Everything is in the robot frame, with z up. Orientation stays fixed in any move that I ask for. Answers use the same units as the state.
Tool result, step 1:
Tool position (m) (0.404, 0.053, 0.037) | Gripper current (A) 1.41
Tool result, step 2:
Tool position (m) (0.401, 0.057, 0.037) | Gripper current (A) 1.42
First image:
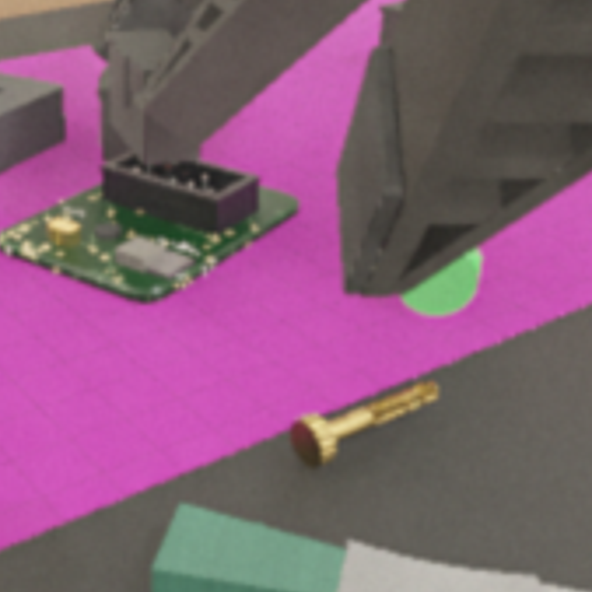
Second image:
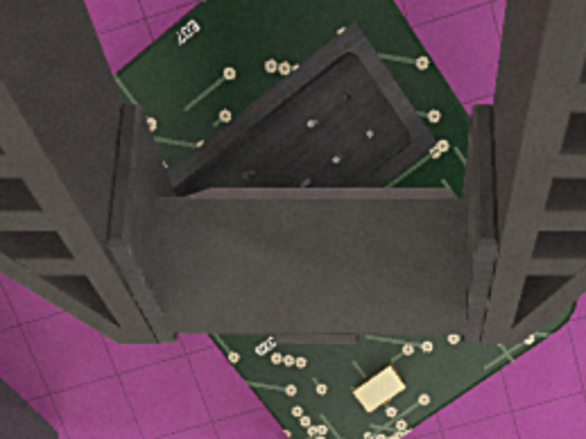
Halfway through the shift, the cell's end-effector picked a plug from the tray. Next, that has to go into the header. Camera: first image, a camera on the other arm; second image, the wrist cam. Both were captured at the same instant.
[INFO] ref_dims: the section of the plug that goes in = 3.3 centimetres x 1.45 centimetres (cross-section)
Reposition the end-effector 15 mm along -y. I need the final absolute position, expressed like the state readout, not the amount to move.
(0.401, 0.042, 0.037)

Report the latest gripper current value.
1.42 A

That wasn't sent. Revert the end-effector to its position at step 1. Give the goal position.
(0.404, 0.053, 0.037)
